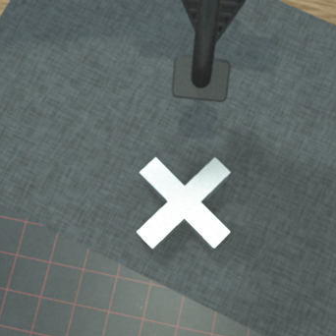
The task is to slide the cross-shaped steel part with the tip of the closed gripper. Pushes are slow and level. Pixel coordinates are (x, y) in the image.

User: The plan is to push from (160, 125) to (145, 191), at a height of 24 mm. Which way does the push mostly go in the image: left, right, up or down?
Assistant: down

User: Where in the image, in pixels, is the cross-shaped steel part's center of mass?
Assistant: (184, 204)

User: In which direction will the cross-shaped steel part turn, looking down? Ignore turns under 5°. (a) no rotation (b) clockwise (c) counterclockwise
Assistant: c
